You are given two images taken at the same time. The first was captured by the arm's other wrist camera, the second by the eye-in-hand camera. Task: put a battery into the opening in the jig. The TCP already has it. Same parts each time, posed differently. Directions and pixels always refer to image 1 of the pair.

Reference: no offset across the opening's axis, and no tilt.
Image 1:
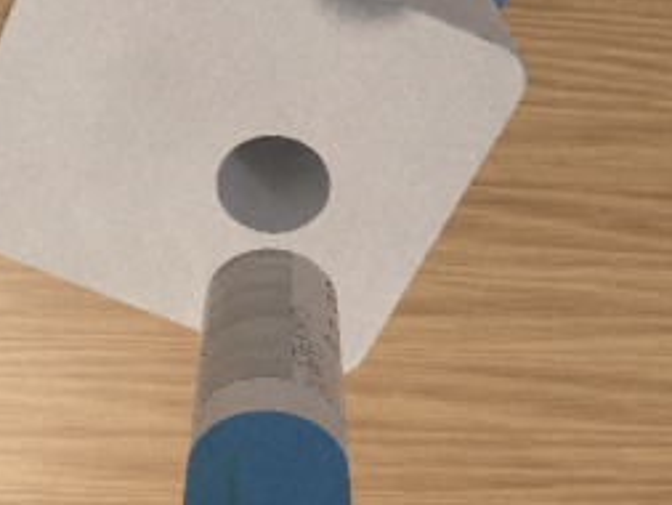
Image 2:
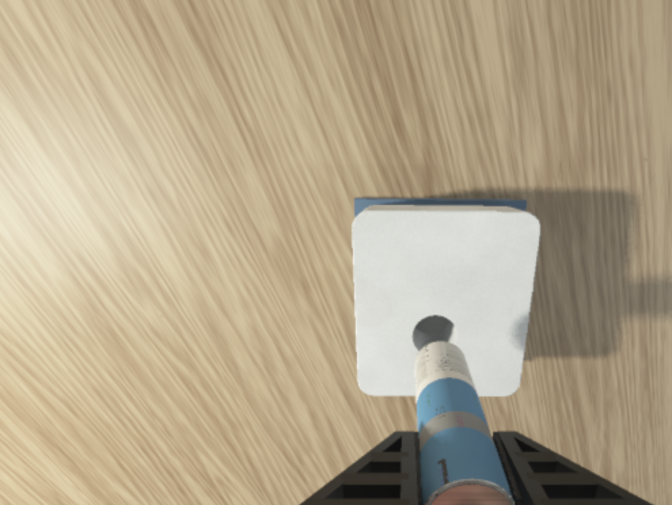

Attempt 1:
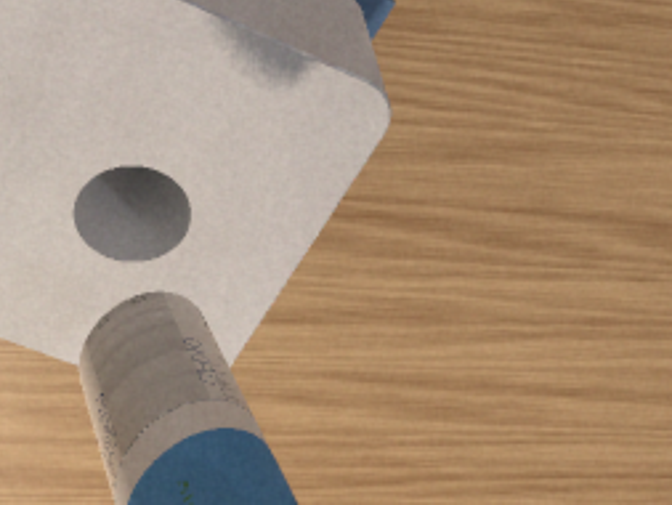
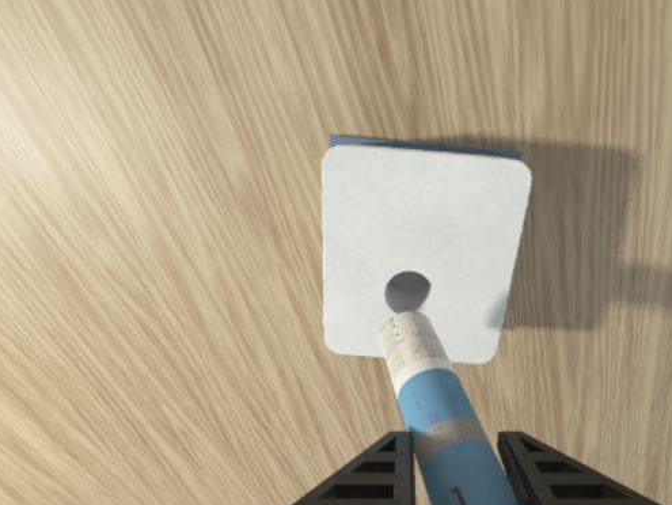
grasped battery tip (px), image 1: [144, 351]

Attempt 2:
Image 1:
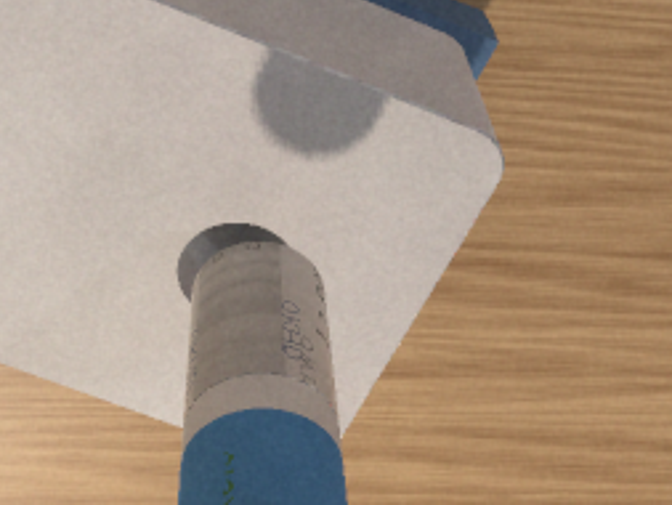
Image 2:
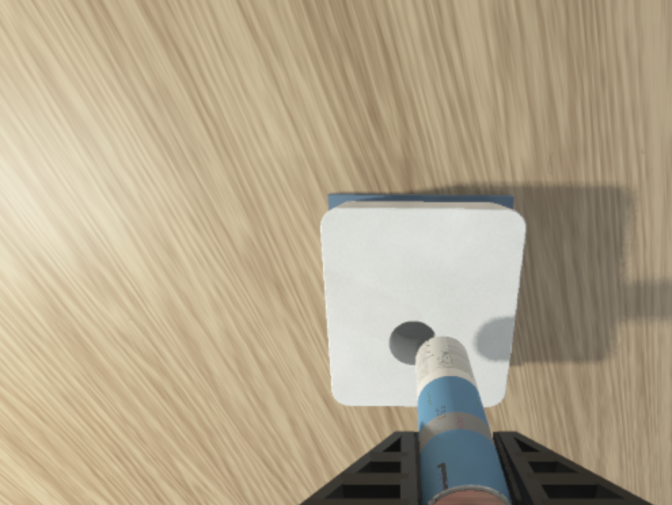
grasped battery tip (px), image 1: [258, 293]

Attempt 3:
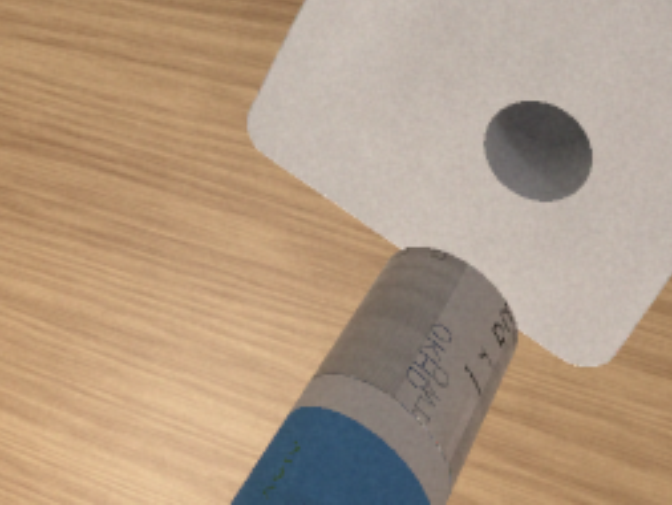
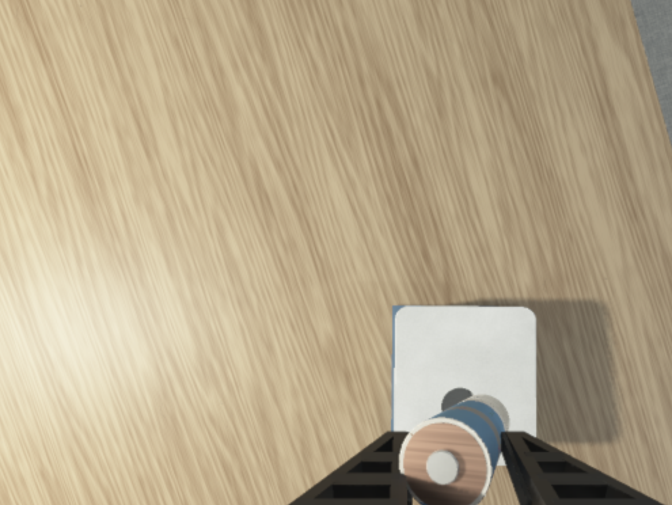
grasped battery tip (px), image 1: [449, 305]
